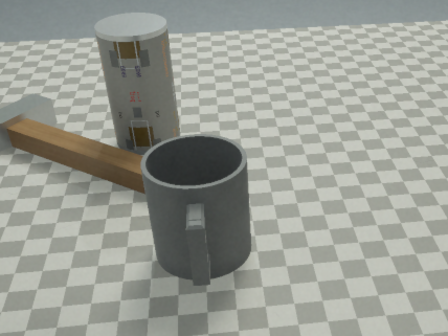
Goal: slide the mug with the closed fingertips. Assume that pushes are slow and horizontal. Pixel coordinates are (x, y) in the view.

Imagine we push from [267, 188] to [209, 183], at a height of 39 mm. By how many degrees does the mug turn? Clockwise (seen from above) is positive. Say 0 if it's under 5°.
-25
